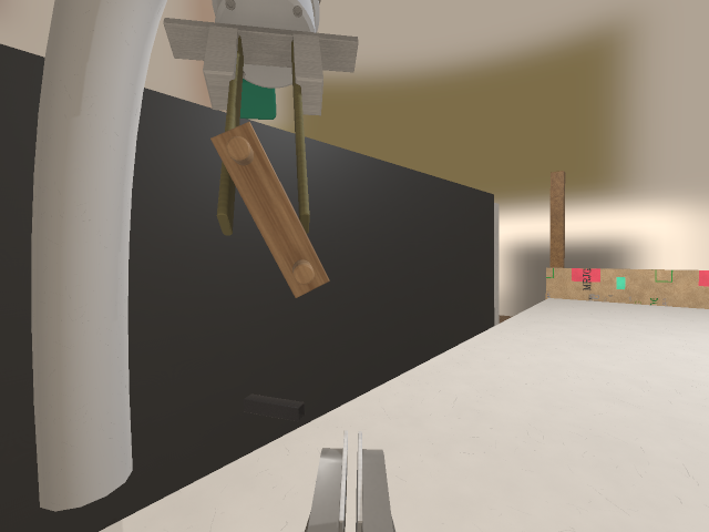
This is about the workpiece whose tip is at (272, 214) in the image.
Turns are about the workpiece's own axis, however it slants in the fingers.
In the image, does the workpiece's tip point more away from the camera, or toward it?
Toward
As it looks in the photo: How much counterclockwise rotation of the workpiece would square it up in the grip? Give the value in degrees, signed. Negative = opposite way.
-25
